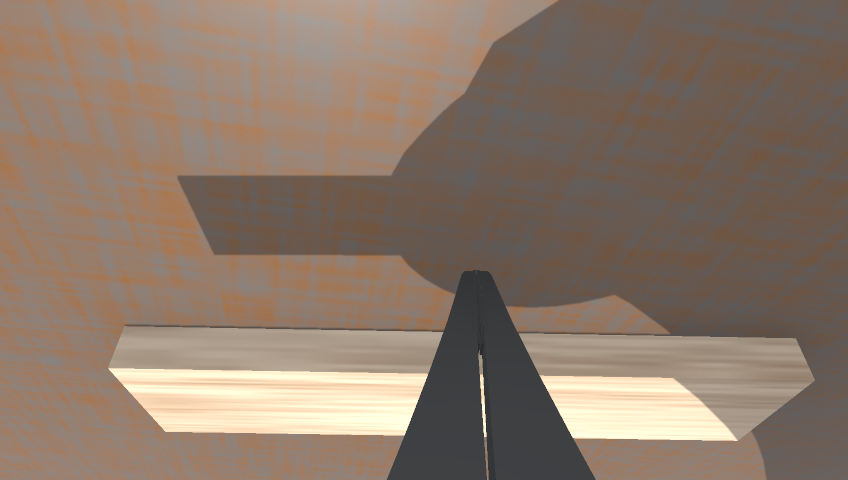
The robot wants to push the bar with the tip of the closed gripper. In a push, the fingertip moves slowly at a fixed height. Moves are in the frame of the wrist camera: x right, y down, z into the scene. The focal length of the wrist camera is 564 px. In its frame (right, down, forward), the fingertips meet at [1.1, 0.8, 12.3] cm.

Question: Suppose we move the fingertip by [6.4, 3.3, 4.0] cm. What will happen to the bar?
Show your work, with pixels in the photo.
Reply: The push goes from [475, 276] to [684, 382].
In the photo, it goes mostly right.
The center of mass is at [457, 388].
The push's line passes above the center of mass.
Pushing right, above the center of mass, turns it clockwise.
Answer: It slides, and turns clockwise by about 10° (seen from above).

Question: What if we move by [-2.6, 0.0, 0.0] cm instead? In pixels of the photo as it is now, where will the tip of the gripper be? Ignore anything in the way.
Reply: [353, 276]
